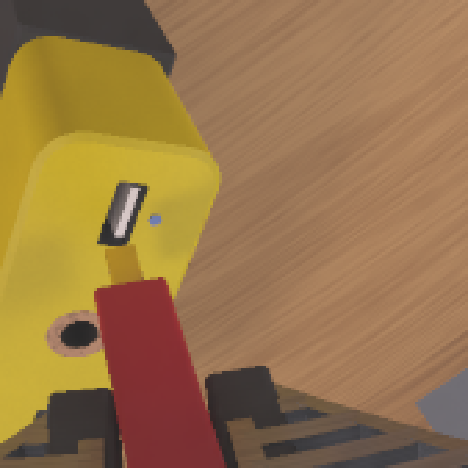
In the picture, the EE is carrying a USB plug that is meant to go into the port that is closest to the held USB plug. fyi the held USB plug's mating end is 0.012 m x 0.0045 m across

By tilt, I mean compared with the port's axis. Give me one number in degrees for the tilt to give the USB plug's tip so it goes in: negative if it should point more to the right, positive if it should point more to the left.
+3.5°
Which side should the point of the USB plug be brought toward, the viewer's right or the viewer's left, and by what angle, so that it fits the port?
The viewer's left, 3.5°
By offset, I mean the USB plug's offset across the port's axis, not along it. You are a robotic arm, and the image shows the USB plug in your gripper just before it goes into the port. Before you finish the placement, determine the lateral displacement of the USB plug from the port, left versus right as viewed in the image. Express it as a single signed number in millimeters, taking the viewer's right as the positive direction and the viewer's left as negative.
-2.9 mm
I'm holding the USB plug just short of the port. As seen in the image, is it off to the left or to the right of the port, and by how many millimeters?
To the left, 2.9 mm
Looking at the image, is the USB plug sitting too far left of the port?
Yes
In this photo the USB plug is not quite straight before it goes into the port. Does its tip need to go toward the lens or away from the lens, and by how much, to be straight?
Toward the lens, 2.8°
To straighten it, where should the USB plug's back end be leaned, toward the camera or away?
It should be leaned away from the camera.
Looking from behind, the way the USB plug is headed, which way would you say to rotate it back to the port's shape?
Clockwise.
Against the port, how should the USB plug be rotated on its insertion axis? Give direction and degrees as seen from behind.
Clockwise 23.0°
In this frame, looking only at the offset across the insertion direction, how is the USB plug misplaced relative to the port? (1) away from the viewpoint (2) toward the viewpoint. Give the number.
1
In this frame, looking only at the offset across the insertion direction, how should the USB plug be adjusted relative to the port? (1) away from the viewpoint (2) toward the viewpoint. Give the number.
2
